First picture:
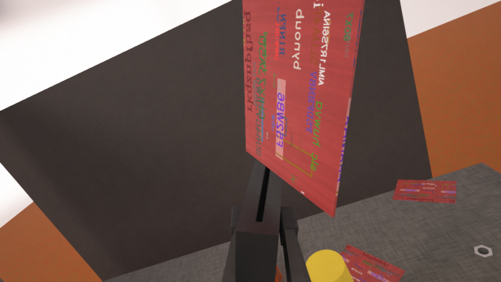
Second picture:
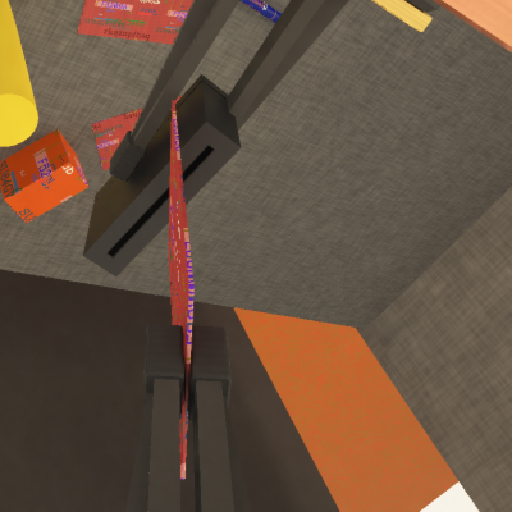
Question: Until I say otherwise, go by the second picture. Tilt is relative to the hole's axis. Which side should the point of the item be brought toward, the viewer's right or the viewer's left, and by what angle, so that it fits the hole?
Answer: The viewer's right, 2.4°

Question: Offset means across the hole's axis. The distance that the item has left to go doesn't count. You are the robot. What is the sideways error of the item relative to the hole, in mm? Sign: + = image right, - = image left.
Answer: +4 mm

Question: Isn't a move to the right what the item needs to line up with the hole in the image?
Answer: No

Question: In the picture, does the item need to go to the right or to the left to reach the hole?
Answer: It needs to go to the left.

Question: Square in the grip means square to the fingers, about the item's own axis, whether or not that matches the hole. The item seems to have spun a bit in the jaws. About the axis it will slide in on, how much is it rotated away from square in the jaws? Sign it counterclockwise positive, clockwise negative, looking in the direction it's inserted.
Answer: 1.6°

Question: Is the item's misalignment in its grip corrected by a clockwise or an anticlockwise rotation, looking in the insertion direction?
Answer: Clockwise

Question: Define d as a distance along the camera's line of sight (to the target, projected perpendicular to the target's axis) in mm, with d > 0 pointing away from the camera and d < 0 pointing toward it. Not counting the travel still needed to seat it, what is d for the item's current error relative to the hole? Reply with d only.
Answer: -16

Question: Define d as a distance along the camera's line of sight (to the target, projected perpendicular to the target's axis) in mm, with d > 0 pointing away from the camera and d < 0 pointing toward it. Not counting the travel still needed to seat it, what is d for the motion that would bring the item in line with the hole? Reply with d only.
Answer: 16

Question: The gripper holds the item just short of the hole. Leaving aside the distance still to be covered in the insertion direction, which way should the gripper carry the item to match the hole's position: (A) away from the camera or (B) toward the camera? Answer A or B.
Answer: A

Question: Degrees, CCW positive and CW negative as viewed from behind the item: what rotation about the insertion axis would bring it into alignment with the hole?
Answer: -37.8°
